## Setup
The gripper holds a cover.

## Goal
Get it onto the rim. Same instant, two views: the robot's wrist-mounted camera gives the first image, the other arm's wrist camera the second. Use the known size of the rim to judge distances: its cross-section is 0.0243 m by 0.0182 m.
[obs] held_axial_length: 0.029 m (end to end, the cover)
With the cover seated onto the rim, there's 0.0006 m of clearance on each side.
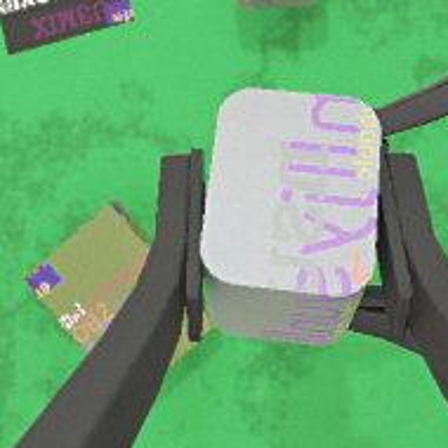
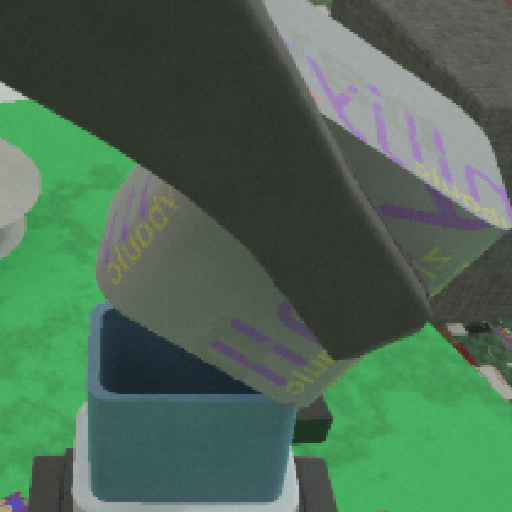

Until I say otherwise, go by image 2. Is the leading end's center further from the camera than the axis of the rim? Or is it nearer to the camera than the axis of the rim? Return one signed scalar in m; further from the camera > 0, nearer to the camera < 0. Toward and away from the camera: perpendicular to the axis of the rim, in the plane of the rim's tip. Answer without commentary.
+0.0004

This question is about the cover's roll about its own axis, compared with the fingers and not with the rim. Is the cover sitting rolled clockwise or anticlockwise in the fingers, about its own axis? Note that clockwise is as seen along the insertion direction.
Clockwise

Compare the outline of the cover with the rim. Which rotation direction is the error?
Clockwise

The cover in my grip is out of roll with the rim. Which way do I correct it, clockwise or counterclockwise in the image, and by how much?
Counterclockwise, by 7°.

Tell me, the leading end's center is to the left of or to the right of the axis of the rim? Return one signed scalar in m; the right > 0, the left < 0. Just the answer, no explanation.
+0.0018

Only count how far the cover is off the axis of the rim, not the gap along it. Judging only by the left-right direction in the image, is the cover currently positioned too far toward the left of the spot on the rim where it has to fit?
No
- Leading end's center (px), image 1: [283, 252]
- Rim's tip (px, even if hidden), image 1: [285, 253]
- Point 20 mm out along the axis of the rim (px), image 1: [284, 283]
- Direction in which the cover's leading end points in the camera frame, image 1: [0.04, 0.45, 0.89]
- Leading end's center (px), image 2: [210, 296]
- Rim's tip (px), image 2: [190, 348]
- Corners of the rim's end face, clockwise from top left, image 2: [90, 301], [284, 301], [304, 401], [86, 400]
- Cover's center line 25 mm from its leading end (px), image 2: [360, 130]
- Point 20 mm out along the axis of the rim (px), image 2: [200, 202]
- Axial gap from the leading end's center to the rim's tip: 0.0075 m
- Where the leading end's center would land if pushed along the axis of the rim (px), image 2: [206, 347]
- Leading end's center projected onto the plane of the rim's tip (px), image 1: [283, 242]
